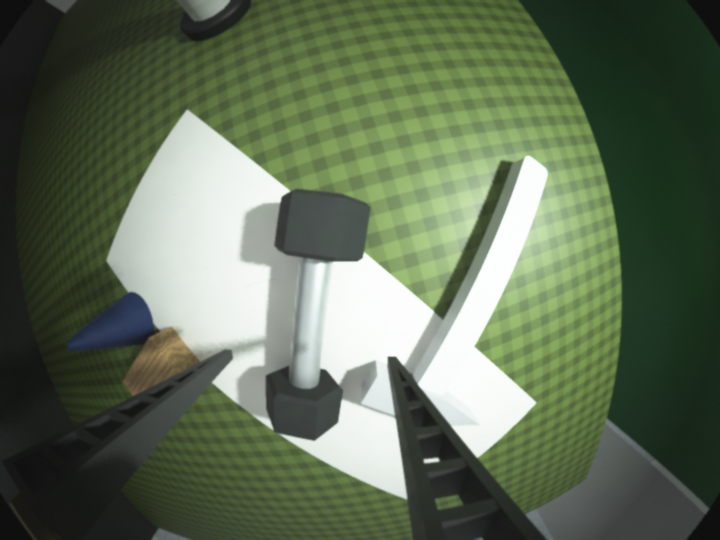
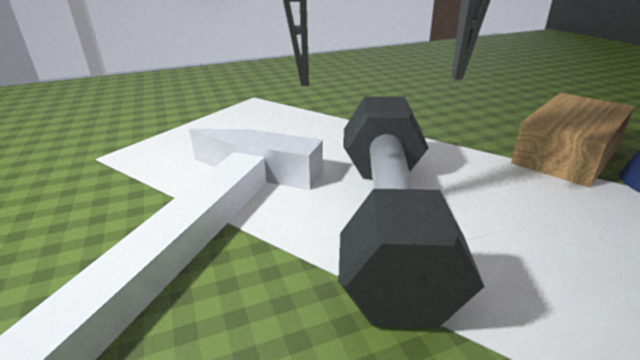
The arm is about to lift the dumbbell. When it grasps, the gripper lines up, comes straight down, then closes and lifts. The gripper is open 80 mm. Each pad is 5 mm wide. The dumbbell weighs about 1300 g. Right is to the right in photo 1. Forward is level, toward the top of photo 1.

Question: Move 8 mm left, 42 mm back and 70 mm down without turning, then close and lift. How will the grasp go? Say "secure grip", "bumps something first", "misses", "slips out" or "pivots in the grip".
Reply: pivots in the grip
